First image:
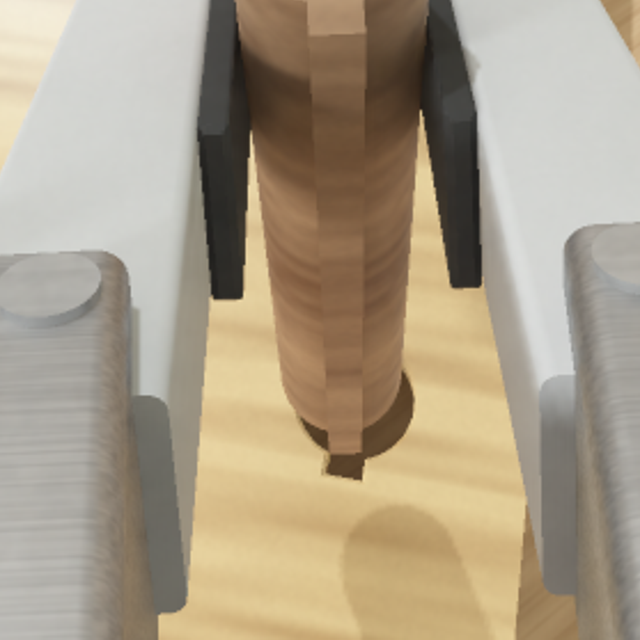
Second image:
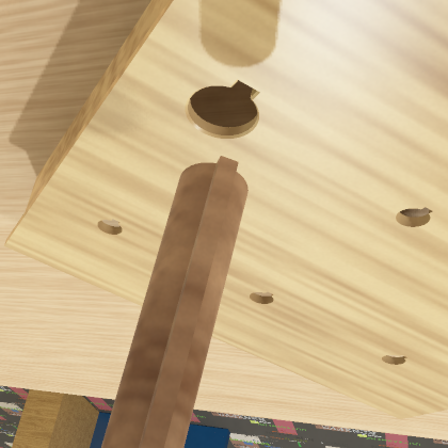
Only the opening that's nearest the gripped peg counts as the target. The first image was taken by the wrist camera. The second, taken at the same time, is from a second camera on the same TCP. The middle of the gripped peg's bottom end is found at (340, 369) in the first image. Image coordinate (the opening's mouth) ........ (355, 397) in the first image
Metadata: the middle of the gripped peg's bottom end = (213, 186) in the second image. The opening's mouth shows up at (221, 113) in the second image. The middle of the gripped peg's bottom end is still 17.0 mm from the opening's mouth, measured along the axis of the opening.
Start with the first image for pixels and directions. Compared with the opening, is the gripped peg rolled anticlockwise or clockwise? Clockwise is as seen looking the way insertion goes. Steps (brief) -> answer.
Across its tip, its midline runs from (281, 372) to (400, 366)
Matched to the opening, that would run from (282, 358) to (400, 380)
So it's rolled about 13° anticlockwise
Answer: anticlockwise

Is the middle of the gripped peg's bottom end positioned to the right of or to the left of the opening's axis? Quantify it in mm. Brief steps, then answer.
Tip at (340, 369), opening at (355, 397)
Gap along the axis ≈ 17.0 mm
Pushed straight in, it lands at (345, 427)
Its miss has a component of 12.3 px to the left
Scale that way ≈ 9.43 px/mm
Offset = 12.3 / 9.43 = 1.3 mm
Answer: 1.3 mm left

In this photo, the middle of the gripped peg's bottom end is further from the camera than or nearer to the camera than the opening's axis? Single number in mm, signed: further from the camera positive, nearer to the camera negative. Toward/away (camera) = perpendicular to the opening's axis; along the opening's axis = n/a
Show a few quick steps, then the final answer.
The first image: tip at (340, 369), opening at (355, 397)
The second image: tip at (213, 186), opening at (221, 113)
Let g be the gap along the axis, d the offset away from the first image's camera, and s the offset to the right in the first image
s ≈ -1.3 mm
In the first image it looks 2.6 mm out along the axis: 0.32 g + 0.95 d + 0.01 s = 2.6
In the second image it looks 11.3 mm out along the axis: 0.77 g + 0.63 d - 0.09 s = 11.3
Solving: g = 16.9 mm, d = -3.0 mm
Answer: -3.0

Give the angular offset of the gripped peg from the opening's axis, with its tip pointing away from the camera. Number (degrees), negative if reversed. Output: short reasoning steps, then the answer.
Tip at (340, 369)
50 mm back along its center line: (335, 152)
If it were straight, that would be at (319, 125)
The difference has a component of 27.7 px nearer to the camera
At about 12.53 px/mm, that's 27.7 / 12.53 = 2.2 mm
Its tail end leans asin(2.2 / 50) = 3° that way, so its tip points further from the camera
Answer: 3

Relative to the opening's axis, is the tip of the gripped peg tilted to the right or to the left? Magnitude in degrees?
1° left

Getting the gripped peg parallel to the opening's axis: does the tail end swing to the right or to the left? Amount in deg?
1° left
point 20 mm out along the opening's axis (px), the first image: (350, 326)
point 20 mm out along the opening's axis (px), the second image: (196, 208)
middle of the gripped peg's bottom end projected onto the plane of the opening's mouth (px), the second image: (234, 104)

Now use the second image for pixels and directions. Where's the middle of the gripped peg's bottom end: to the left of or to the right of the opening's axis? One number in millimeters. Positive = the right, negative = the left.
1.8

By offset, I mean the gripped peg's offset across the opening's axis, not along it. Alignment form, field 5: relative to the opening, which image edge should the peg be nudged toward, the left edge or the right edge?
Left edge

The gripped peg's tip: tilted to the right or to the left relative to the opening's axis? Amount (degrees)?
1° right
